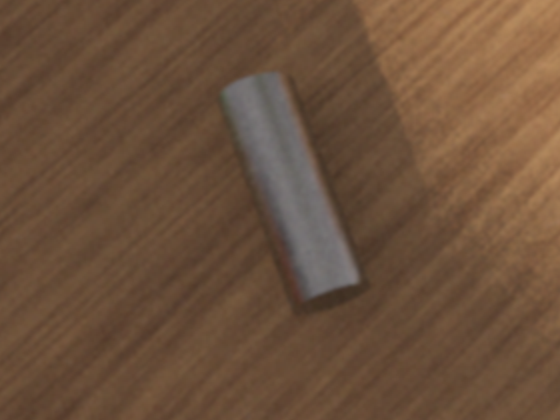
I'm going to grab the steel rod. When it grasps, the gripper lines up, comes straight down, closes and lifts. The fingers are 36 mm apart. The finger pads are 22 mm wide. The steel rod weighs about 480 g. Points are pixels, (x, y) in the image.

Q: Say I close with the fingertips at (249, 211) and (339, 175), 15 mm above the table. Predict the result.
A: It's held firmly, and lifts cleanly.
